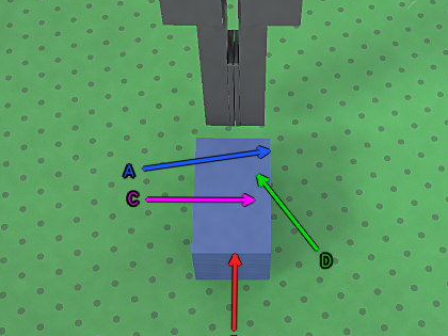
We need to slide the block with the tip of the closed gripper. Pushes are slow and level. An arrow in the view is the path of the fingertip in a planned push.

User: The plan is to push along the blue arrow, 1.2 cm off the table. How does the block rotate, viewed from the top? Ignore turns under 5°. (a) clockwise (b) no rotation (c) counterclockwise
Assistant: a
